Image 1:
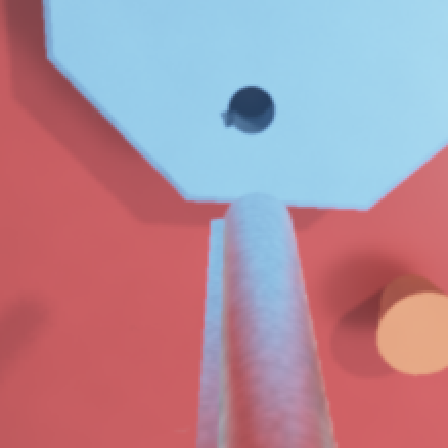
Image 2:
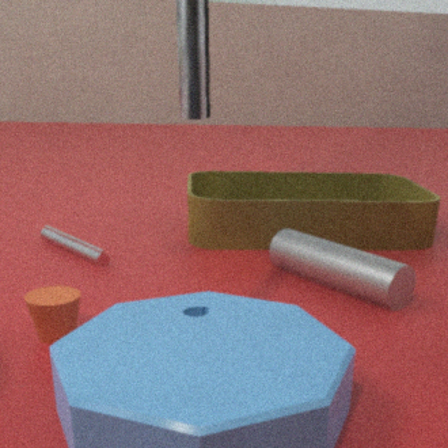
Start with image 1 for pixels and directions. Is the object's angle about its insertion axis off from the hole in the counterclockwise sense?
No.
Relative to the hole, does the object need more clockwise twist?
No.
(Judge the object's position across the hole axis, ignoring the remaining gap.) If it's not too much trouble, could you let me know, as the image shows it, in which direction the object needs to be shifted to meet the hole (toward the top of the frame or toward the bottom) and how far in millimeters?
Toward the bottom of the frame, 0.7 mm
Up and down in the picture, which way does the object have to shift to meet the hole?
Down
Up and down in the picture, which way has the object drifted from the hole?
Up
